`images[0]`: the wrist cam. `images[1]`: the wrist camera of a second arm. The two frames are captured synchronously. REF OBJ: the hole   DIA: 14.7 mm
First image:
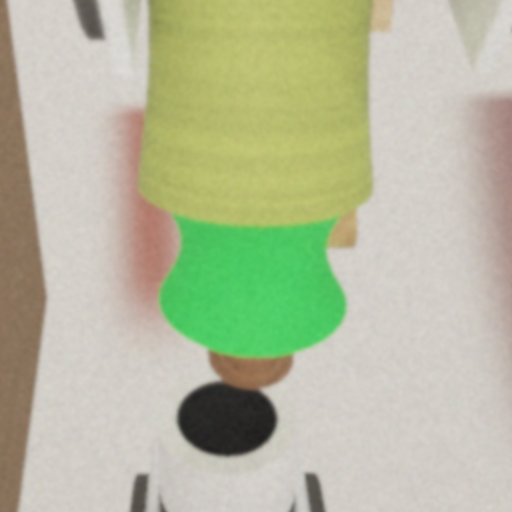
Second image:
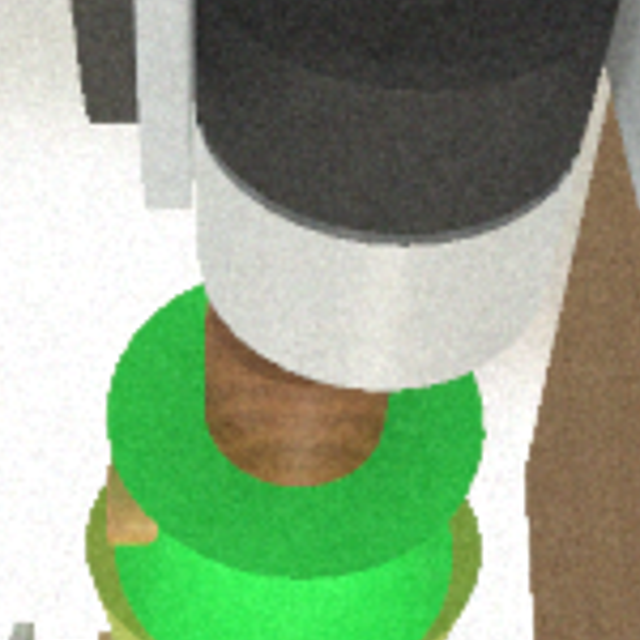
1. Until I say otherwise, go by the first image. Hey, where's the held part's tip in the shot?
(250, 359)
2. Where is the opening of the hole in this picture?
(226, 415)
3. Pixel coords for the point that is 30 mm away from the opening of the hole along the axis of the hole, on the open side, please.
(226, 239)
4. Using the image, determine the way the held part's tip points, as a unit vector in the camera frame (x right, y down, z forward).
[0.00, 0.95, 0.31]
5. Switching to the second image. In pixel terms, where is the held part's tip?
(303, 309)
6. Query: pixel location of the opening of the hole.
(371, 246)
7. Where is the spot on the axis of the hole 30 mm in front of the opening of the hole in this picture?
(340, 505)
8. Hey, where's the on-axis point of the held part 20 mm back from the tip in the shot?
(289, 474)
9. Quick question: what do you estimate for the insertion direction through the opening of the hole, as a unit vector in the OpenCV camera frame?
[0.00, -0.65, -0.76]
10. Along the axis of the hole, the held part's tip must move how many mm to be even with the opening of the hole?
9 mm
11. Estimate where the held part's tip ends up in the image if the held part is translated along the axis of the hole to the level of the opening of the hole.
(310, 223)
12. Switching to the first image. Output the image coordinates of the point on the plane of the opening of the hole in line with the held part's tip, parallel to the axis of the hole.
(250, 406)
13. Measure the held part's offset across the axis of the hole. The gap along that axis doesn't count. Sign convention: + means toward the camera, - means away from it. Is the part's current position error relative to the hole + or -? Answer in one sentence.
The error is -.
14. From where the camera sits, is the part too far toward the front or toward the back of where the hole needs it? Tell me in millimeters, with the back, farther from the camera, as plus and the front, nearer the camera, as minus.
+2 mm
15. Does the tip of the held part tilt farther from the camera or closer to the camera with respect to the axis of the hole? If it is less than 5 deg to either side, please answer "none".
none
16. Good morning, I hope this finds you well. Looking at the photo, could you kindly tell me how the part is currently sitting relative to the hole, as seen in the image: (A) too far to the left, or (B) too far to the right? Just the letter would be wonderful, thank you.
B
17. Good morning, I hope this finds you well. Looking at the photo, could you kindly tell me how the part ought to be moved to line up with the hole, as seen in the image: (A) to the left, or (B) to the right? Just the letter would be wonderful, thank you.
A
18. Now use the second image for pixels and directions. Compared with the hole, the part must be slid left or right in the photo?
Right
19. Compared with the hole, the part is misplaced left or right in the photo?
Left
